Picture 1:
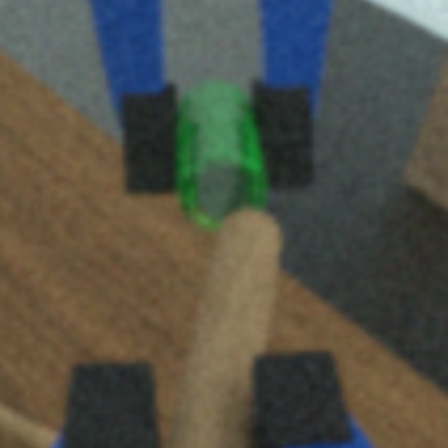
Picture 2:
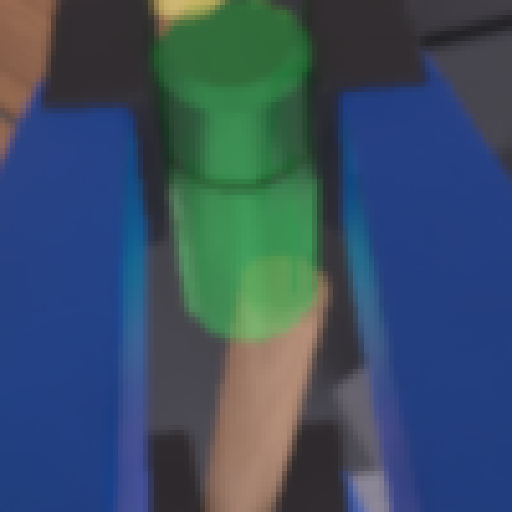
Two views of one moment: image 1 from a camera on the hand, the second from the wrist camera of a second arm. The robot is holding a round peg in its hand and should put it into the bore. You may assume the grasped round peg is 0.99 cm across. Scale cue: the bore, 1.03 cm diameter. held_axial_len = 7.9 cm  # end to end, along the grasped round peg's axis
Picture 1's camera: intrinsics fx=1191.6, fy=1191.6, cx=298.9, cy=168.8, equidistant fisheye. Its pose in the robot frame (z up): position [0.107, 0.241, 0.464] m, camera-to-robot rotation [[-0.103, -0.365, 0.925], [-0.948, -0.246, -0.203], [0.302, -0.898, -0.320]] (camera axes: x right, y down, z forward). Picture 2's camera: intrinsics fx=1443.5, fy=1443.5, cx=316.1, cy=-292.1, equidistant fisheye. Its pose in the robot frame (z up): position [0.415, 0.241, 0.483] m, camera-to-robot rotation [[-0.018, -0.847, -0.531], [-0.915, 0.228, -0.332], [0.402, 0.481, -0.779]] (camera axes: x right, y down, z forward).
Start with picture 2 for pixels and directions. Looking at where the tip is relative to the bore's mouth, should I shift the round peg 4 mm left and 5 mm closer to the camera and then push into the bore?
No. Swing the round peg's back end 8° right, pivoting on its tip. Then make that move, and guide it straight in.
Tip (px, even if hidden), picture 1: [250, 235]
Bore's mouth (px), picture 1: [223, 195]
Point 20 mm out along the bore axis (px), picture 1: [228, 249]
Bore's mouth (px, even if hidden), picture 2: [250, 288]
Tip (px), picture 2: [284, 283]
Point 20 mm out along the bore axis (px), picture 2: [258, 380]
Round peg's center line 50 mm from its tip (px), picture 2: [244, 479]
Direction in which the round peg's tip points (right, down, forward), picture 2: [0.13, -0.84, -0.52]
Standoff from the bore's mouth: 6 mm
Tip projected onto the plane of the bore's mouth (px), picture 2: [283, 253]
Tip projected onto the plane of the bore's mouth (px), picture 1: [247, 219]
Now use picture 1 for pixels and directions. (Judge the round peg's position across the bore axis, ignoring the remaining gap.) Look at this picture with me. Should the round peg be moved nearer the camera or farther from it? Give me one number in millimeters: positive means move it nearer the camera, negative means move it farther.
+5 mm
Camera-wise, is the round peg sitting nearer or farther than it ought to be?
farther
